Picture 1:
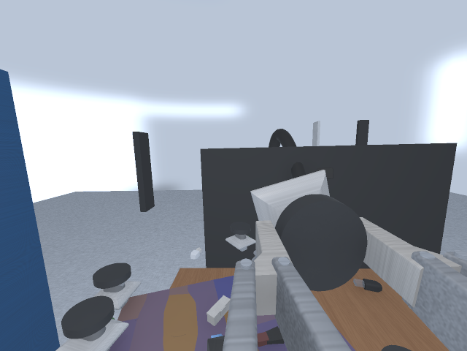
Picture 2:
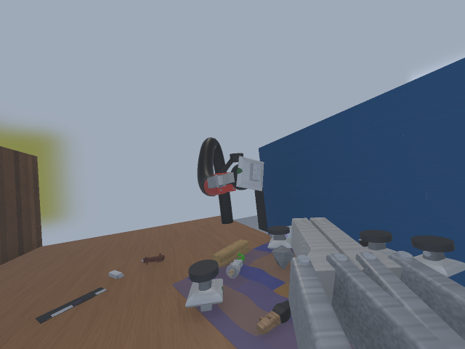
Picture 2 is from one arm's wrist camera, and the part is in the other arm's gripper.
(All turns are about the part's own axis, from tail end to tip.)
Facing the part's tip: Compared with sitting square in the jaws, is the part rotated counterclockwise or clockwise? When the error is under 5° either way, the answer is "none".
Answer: Clockwise
